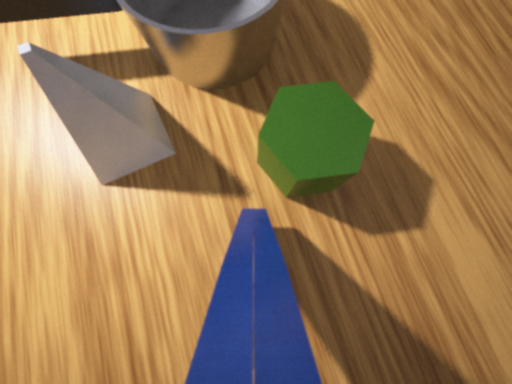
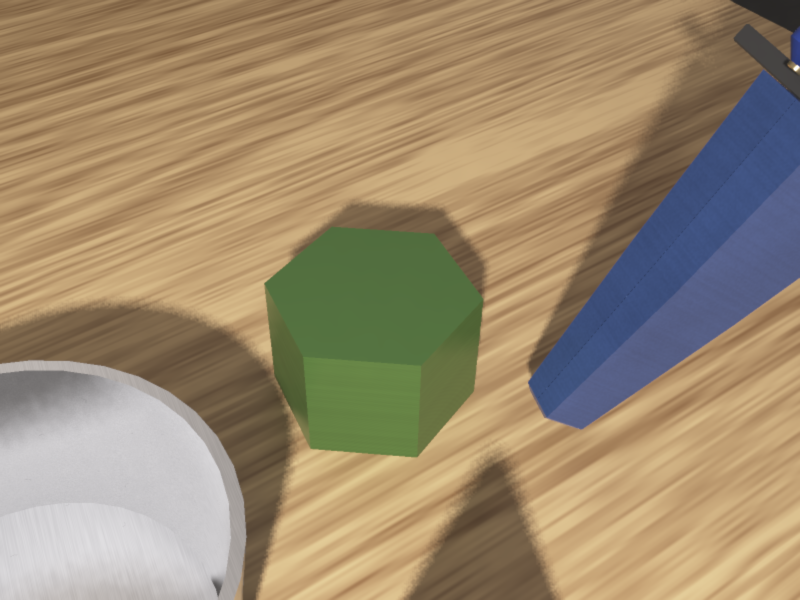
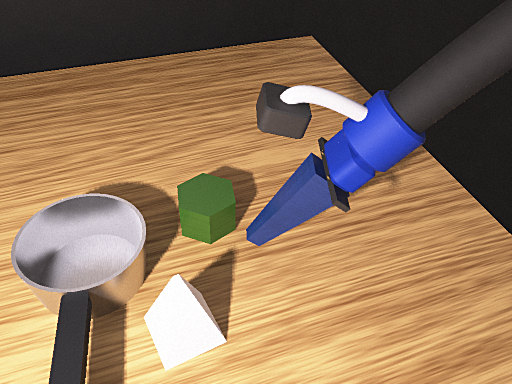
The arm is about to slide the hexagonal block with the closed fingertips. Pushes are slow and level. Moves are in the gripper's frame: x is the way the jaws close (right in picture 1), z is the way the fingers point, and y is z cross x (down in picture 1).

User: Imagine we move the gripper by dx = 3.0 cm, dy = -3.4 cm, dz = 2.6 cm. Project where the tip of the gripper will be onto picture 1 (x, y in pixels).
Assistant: (296, 157)

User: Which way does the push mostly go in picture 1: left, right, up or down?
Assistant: up

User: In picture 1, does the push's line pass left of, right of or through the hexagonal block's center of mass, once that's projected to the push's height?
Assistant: Through it

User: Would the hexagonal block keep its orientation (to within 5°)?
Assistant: Yes.
